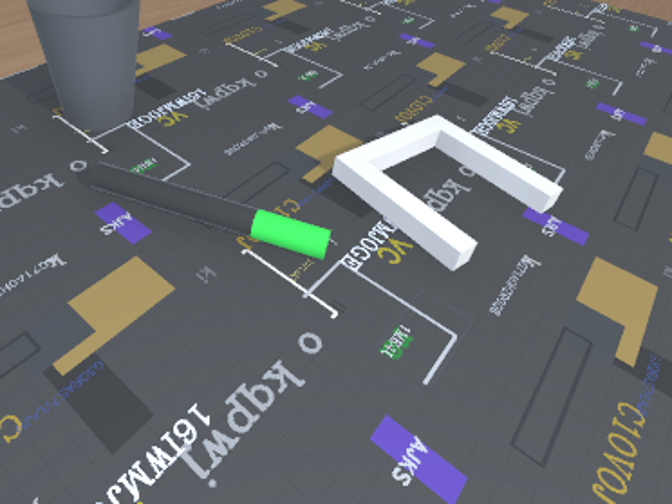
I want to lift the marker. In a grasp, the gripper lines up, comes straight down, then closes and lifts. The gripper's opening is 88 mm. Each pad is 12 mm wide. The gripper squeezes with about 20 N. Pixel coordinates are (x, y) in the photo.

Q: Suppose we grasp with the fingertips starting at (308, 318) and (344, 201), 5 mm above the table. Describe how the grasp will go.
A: It's held firmly, and lifts cleanly.
